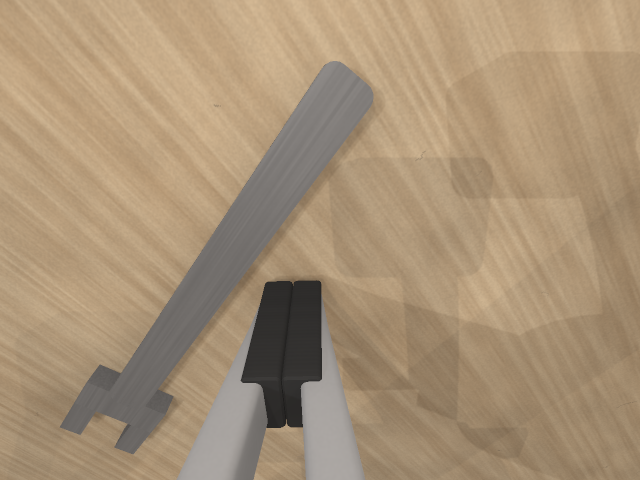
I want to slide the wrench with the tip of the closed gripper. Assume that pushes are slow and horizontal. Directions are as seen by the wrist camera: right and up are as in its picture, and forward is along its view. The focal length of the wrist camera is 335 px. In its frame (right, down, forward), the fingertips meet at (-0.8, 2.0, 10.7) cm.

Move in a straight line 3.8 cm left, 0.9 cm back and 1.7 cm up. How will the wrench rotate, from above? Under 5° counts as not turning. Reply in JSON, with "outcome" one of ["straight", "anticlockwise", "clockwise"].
{"outcome": "anticlockwise"}
